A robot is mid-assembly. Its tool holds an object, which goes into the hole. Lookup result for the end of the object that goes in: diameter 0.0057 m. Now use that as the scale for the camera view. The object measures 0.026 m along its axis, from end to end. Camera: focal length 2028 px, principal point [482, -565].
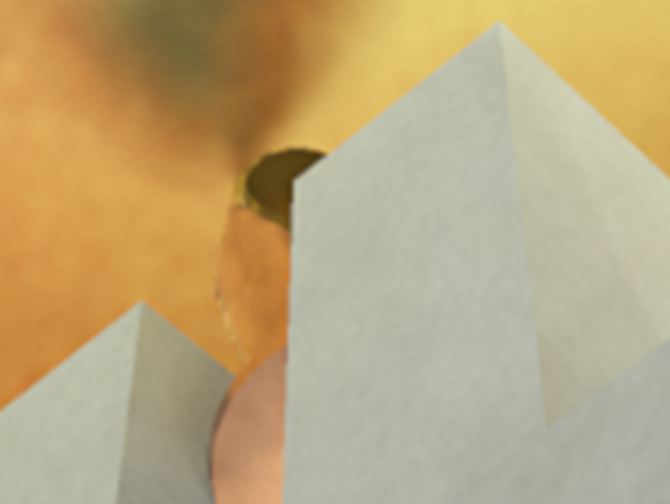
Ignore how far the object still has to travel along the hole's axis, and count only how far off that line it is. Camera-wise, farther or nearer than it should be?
Nearer

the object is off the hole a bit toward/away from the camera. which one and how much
toward, 0.8 mm

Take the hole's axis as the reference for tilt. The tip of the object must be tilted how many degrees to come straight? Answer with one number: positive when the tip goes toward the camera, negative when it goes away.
+14°

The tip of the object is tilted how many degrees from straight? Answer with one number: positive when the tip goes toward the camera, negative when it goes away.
-14°

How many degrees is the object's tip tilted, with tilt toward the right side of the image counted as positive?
-13°

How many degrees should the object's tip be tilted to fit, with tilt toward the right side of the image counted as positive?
13°

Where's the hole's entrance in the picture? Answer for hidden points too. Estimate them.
[295, 200]

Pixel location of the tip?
[233, 207]

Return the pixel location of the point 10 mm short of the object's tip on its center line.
[268, 287]

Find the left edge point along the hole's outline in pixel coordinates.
[242, 199]

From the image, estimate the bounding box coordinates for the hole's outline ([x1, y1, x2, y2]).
[242, 155, 349, 243]

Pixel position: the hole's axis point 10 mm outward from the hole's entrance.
[292, 318]

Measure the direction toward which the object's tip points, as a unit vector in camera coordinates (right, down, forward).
[-0.31, -0.09, 0.95]

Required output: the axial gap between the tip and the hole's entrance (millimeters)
1.7 mm

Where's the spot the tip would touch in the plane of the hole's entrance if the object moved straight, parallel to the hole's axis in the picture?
[235, 189]

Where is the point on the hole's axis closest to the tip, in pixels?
[295, 218]

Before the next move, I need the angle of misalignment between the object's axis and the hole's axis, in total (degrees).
19°
